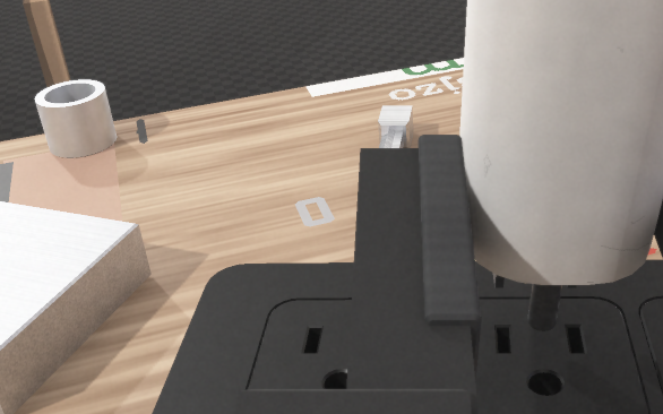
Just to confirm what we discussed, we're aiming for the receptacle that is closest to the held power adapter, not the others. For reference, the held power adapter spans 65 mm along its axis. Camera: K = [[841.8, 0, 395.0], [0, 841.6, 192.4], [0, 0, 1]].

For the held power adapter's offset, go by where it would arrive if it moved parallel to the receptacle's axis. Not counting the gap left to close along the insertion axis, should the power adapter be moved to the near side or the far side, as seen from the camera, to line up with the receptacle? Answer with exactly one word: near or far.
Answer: near

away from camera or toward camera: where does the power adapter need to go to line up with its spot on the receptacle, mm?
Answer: toward camera, 5 mm

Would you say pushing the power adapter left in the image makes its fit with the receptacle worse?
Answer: Yes

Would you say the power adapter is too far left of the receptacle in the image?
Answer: Yes

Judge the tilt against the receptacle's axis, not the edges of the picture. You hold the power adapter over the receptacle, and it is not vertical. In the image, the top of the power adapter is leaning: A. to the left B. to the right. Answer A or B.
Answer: B

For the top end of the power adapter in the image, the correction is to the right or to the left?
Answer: left

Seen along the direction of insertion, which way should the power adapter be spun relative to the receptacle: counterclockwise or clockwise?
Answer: It should be spun clockwise.

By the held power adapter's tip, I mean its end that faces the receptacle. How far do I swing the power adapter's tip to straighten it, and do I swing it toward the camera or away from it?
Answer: 6.7°, toward the camera

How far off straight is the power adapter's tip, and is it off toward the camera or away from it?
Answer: 6.7°, away from the camera
